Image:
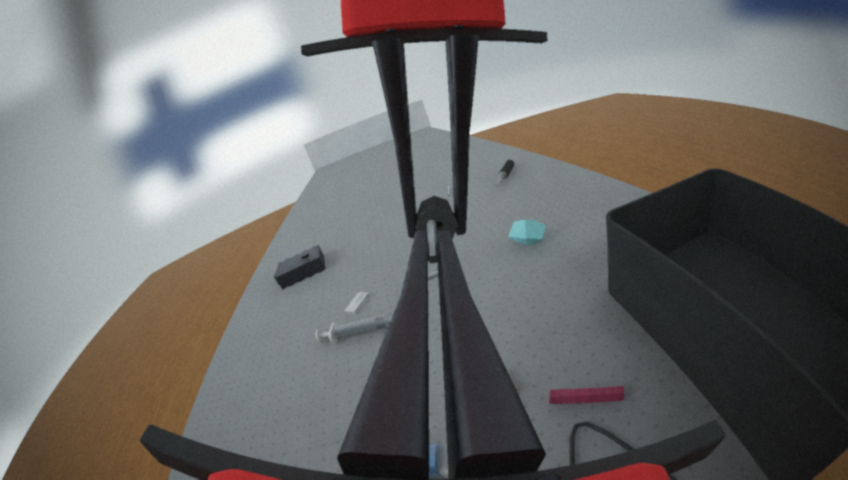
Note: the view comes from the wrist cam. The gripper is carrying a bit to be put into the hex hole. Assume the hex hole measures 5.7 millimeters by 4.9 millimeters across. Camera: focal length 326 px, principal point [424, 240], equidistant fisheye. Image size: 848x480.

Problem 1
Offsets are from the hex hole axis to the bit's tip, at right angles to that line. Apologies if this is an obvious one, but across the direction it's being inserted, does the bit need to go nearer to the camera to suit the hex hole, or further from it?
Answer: further

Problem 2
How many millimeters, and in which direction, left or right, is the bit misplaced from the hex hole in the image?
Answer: 4 mm, left

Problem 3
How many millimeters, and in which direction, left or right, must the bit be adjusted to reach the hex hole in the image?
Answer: 4 mm, right

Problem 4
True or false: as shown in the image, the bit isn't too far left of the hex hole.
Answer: False

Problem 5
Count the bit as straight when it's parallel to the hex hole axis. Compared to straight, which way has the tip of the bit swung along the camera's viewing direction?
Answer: Toward the camera
